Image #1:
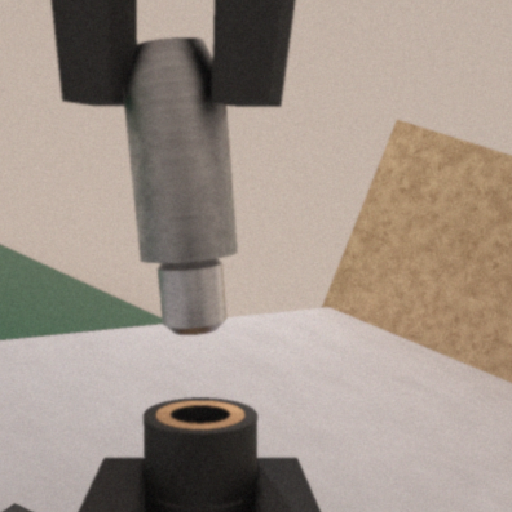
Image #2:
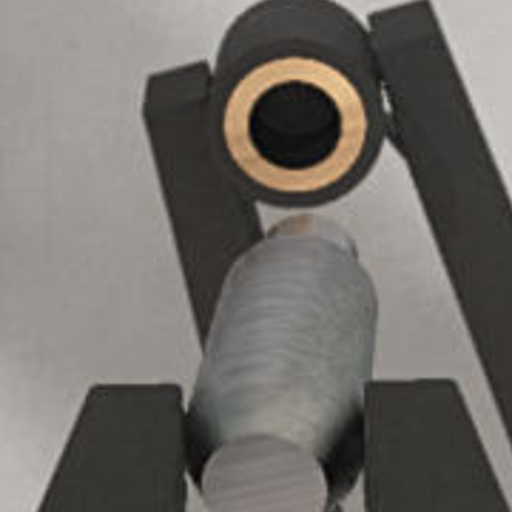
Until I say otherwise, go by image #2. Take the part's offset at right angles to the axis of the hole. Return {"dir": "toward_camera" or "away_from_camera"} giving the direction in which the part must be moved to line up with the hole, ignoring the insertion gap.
{"dir": "toward_camera"}
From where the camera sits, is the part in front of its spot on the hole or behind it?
behind
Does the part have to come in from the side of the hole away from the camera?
Yes
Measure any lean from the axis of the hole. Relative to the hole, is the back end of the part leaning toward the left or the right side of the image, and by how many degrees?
Toward the left side, 4 degrees
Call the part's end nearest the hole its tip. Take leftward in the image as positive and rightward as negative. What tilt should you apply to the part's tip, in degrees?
4°
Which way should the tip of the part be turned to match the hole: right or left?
Left
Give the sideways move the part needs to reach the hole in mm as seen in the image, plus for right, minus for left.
-2 mm
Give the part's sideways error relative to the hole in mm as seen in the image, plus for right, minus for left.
+2 mm
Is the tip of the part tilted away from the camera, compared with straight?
No
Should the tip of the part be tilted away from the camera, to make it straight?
Yes
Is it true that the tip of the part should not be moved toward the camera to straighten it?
Yes
